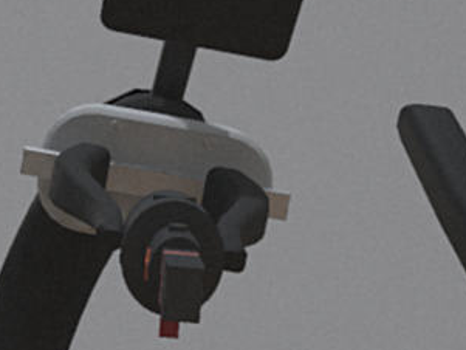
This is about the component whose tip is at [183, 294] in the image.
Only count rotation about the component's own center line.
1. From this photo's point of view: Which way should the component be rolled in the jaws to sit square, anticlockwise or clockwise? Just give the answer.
clockwise

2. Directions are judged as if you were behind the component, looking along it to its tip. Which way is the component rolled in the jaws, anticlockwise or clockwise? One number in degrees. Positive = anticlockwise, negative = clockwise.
-6

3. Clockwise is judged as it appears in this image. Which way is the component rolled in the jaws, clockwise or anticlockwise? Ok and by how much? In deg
6 deg anticlockwise

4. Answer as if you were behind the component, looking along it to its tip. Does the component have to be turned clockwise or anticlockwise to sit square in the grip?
anticlockwise
